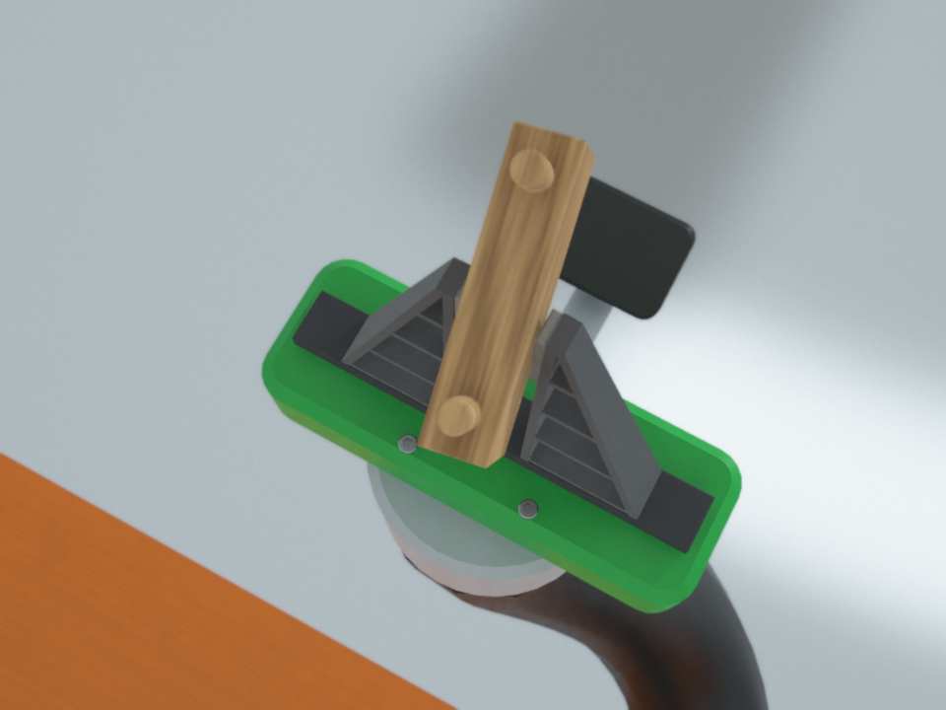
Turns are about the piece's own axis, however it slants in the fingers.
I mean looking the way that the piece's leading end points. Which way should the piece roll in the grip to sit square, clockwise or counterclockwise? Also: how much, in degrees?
counterclockwise, 10 degrees
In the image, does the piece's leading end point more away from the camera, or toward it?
toward
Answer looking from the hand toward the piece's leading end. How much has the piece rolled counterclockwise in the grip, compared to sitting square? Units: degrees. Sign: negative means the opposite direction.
-10
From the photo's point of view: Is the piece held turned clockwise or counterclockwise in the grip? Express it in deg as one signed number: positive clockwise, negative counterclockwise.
-10
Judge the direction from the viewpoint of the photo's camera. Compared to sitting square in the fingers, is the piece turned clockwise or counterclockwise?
counterclockwise
